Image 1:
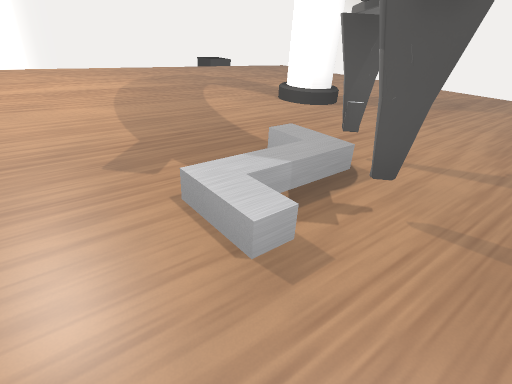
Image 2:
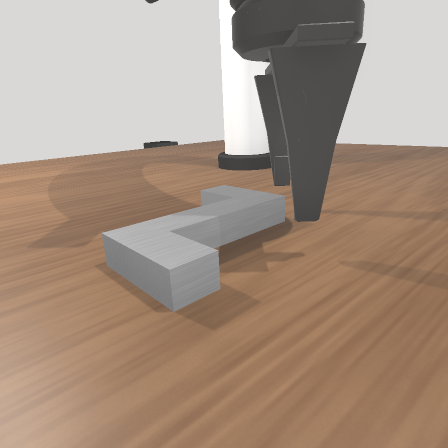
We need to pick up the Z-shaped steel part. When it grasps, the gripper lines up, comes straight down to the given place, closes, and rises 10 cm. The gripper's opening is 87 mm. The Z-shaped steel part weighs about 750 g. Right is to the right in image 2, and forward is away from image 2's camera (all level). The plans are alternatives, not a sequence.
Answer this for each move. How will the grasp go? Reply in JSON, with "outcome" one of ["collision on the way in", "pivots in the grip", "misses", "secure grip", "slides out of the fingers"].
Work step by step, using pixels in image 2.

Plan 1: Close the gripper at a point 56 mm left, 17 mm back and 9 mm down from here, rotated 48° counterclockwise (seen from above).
Open fingertips: (164, 211) and (262, 238)
Their height above the table: 11 mm
Way in: clear.
The fingers overlap it by 8 mm from their tips.
Width at the pads: 25 mm
Once gripped, the pads press on it head-on.
Weight: about 750 g
Center of mass: (207, 226), 0 mm horizontally from the middle of where it's gripped
The pads can hold that.
Answer: {"outcome": "secure grip"}

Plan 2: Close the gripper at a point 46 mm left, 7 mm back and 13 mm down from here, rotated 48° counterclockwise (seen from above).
Open fingertips: (181, 213) and (279, 238)
Their height above the table: 7 mm
Way in: clear.
The fingers overlap it by 12 mm from their tips.
Width at the pads: 25 mm
Once gripped, the pads press on it head-on.
Weight: about 750 g
Center of mass: (207, 226), 14 mm horizontally from the middle of where it's gripped
The pads can hold that.
Answer: {"outcome": "secure grip"}
